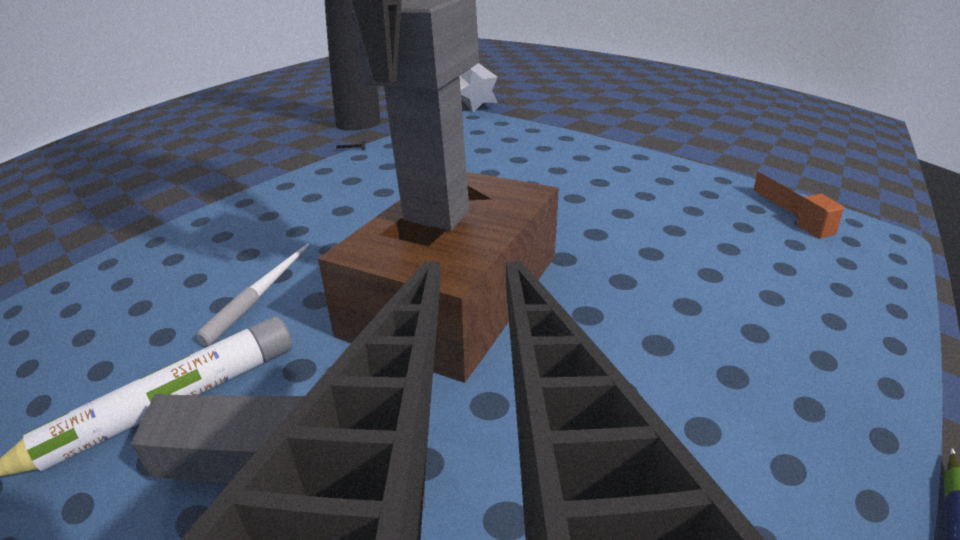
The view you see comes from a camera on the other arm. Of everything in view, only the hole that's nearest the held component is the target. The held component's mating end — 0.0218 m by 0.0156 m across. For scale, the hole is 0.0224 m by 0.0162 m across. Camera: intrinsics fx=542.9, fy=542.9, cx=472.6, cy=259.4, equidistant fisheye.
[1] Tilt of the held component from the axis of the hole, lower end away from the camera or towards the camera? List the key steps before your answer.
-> If it were straight, the held component would be seen about 64° from end-on
It's seen about 57° from end-on
Its upper end leans 64 - 57 = 7° towards the camera, so its lower end points away from the camera
Final answer: away
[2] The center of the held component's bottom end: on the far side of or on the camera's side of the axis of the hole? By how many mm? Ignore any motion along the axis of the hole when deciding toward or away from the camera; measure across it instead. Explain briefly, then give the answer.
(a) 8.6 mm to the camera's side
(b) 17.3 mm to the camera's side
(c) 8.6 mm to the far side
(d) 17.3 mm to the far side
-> Lower end at (436, 217), hole at (414, 231)
Gap along the axis ≈ 1.2 mm
Pushed straight in, it lands at (436, 220)
Its miss has a component of 9.8 px away from the camera
Scale that way ≈ 1.14 px/mm
Offset = 9.8 / 1.14 = 8.6 mm
Final answer: c
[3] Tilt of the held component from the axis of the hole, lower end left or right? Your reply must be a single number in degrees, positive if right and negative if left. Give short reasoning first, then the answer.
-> Lower end at (436, 217)
50 mm back along its center line: (423, 100)
If it were straight, that would be at (430, 95)
The difference has a component of 7.1 px left
At about 2.77 px/mm, that's 7.1 / 2.77 = 2.6 mm
Its upper end leans asin(2.6 / 50) = 3° that way, so its lower end points right
Final answer: 3
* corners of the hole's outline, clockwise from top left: (378, 234), (401, 217), (449, 227), (428, 246)
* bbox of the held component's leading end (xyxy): [407, 204, 465, 231]
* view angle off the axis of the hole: 63°
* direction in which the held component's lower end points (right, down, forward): [0.06, 0.79, 0.61]
